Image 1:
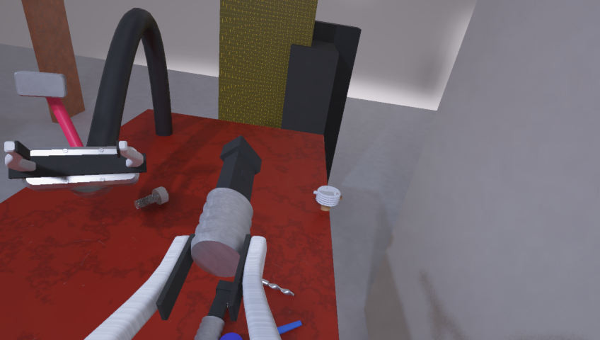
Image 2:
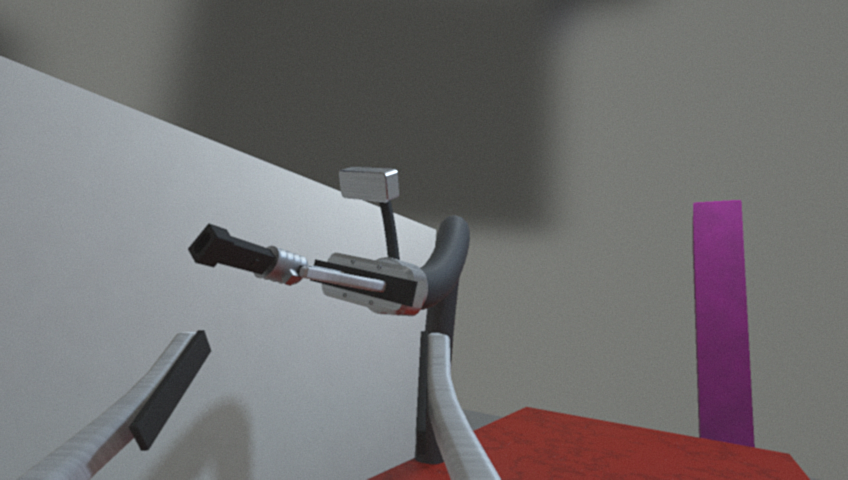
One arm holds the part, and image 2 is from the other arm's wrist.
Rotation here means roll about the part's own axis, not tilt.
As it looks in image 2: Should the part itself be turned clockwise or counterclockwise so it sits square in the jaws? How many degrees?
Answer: 30.6 degrees counterclockwise
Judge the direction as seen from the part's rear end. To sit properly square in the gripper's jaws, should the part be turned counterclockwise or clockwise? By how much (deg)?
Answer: 30.6 degrees clockwise
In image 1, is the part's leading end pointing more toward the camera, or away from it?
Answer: away
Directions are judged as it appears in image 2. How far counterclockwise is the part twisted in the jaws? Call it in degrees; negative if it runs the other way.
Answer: -30.6
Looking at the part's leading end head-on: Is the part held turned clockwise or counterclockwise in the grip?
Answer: clockwise
